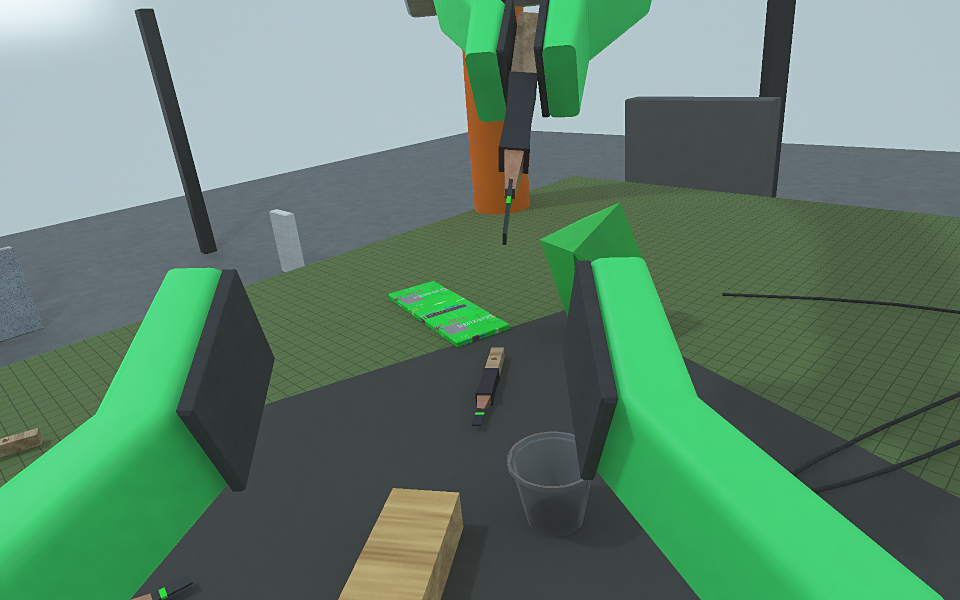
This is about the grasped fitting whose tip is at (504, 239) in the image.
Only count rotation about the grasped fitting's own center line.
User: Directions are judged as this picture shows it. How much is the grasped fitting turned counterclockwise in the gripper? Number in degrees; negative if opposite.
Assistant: -10
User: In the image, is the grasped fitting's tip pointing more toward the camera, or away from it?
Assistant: toward
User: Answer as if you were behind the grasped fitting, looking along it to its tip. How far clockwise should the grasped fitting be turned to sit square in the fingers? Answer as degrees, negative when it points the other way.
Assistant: 10
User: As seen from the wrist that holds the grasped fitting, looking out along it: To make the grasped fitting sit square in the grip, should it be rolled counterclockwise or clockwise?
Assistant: clockwise
